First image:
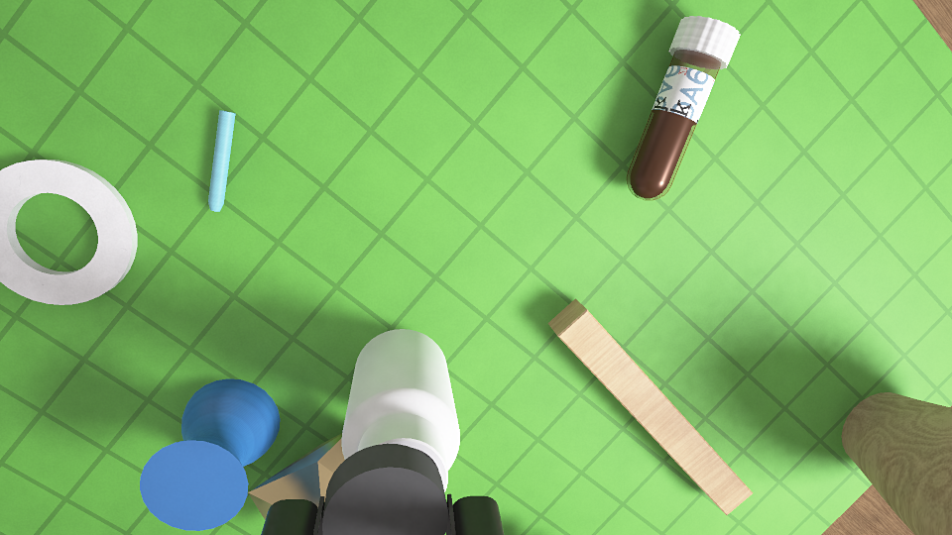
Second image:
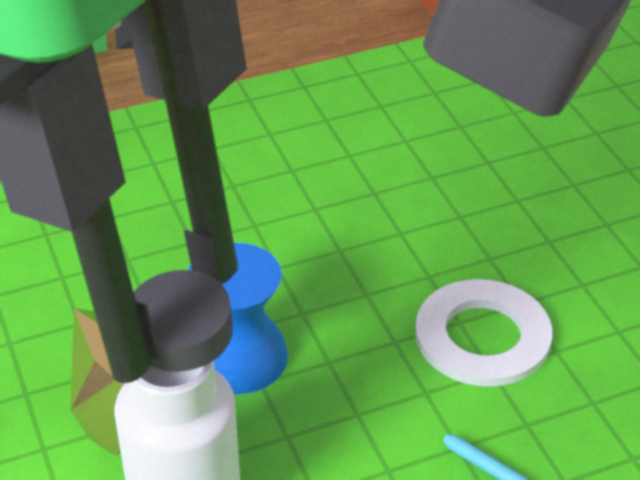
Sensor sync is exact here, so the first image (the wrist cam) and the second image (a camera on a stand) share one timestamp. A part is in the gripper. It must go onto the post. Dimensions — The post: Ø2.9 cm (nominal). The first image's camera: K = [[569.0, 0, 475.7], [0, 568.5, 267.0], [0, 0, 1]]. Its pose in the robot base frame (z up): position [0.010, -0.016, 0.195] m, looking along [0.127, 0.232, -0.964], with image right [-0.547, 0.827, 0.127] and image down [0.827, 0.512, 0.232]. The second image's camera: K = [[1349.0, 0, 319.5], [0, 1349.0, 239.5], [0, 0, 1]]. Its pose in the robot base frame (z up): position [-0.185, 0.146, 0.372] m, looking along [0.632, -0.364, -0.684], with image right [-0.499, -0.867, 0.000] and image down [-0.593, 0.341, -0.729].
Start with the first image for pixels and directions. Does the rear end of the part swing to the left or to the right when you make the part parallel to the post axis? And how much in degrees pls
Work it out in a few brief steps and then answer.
Leading end at [385, 495]
10 mm back along its center line: [386, 517]
If it were straight, that would be at [384, 518]
The difference has a component of 1.9 px to the right
At about 3.71 px/mm, that's 1.9 / 3.71 = 0.5 mm
Its rear end leans asin(0.5 / 10) = 3° that way, so its leading end points to the left
Answer: Left, 3 degrees
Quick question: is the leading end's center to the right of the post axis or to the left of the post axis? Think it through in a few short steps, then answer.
Leading end at [385, 495], post at [401, 481]
Gap along the axis ≈ 10.4 mm
Pushed straight on, it lands at [386, 474]
Its miss has a component of 15.4 px to the left
Scale that way ≈ 3.28 px/mm
Offset = 15.4 / 3.28 = 4.7 mm
Answer: Left
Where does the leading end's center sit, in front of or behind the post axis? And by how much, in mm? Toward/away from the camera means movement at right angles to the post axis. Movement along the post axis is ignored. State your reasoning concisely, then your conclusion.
The first image: leading end at [385, 495], post at [401, 481]
The second image: leading end at [182, 332], post at [169, 359]
Let g be the gap along the axis, d the offset away from the first image's camera, and s the offset to the right in the first image
s ≈ -4.7 mm
In the first image it looks 3.6 mm out along the axis: 0.56 g + 0.83 d + 0.02 s = 3.6
In the second image it looks 5.0 mm across the axis (right is positive): -0.78 d - 0.63 s = 5.0
Solving: g = 10.5 mm, d = -2.6 mm
Answer: In front, 2.6 mm
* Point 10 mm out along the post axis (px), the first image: [401, 501]
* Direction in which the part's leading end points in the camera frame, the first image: [-0.18, -0.23, 0.96]
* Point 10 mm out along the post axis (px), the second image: [167, 339]
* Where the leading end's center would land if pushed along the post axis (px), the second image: [184, 353]
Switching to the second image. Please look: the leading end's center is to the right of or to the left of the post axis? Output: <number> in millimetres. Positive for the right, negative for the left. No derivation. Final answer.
4.9
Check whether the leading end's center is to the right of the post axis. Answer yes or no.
Yes
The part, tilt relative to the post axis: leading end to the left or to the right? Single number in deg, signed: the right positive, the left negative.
2
